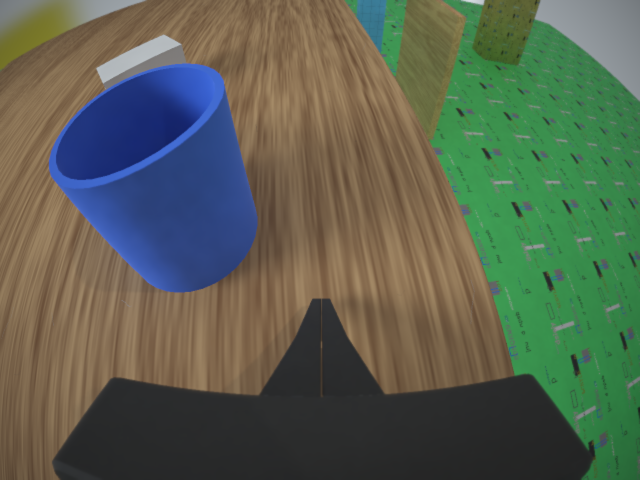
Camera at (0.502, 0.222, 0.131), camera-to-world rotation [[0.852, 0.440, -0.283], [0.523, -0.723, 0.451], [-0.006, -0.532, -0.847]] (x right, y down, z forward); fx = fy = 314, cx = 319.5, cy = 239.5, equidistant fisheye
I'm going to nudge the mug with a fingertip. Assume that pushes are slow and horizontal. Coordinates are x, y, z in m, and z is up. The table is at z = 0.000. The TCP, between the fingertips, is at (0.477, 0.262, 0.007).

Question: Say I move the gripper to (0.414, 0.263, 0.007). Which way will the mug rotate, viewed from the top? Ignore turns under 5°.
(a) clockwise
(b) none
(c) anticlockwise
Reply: b

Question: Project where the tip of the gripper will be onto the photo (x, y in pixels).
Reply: (211, 234)

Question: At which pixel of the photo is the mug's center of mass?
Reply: (163, 182)

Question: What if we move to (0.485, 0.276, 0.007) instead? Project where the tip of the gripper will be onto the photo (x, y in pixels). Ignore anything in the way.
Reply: (351, 285)

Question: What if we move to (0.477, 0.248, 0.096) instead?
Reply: (272, 171)

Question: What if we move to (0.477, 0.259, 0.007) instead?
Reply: (316, 308)

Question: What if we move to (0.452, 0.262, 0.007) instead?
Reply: (271, 273)
